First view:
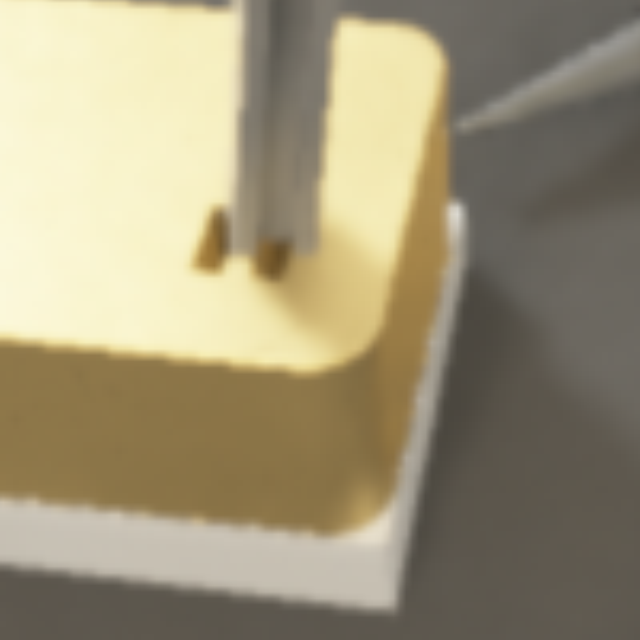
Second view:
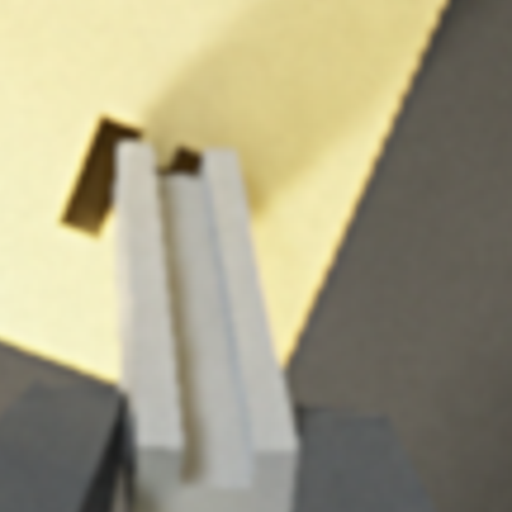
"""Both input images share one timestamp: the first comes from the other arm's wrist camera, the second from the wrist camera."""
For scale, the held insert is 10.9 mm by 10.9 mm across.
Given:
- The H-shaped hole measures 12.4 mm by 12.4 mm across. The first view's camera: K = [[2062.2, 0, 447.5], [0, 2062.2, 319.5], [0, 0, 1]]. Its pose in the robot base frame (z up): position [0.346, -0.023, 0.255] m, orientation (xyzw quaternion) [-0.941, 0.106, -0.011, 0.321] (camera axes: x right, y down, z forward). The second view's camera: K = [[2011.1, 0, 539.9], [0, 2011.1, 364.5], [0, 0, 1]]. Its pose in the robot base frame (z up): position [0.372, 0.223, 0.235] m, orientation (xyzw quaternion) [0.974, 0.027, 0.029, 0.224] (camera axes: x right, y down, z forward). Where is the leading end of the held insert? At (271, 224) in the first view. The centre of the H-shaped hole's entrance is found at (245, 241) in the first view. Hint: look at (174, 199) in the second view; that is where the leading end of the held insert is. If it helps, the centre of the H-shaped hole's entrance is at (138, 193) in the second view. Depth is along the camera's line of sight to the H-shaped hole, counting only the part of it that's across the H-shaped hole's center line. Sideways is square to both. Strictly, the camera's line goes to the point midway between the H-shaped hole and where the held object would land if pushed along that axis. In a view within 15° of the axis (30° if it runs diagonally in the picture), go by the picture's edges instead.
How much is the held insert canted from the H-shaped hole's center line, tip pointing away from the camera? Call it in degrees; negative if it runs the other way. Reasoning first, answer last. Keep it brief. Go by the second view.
Tip at (174, 199)
50 mm back along its center line: (203, 442)
If it were straight, that would be at (111, 402)
The difference has a component of 12.6 px away from the camera
At about 12.4 px/mm, that's 12.6 / 12.4 = 1.0 mm
Its tail end leans asin(1.0 / 50) = 1° that way, so its tip points toward the camera
=> -1
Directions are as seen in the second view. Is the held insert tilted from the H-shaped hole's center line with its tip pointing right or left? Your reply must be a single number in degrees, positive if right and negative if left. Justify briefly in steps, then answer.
Tip at (174, 199)
50 mm back along its center line: (203, 442)
If it were straight, that would be at (111, 402)
The difference has a component of 100.4 px right
At about 13.73 px/mm, that's 100.4 / 13.73 = 7.3 mm
Its tail end leans asin(7.3 / 50) = 8° that way, so its tip points left
=> -8
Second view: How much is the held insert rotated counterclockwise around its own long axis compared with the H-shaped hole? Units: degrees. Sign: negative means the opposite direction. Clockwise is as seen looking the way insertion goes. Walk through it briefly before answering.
Across its tip, its midline runs from (116, 195) to (230, 203)
Matched to the H-shaped hole, that would run from (119, 180) to (227, 218)
So it's rolled about 17° counterclockwise
=> 17
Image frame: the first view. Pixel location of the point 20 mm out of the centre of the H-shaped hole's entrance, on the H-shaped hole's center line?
(228, 127)
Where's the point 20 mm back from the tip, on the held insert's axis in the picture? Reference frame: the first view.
(279, 114)
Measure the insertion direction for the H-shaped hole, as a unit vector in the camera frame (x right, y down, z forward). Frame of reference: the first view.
[0.03, 0.66, 0.75]
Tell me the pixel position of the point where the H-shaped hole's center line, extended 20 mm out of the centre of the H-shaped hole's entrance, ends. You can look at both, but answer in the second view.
(113, 260)
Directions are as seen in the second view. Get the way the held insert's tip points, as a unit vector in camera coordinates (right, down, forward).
[-0.20, -0.43, 0.88]
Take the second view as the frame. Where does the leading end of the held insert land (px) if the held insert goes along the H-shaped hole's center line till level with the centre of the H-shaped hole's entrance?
(176, 193)
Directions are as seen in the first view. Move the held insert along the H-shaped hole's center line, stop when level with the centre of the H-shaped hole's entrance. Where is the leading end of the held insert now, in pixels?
(273, 236)
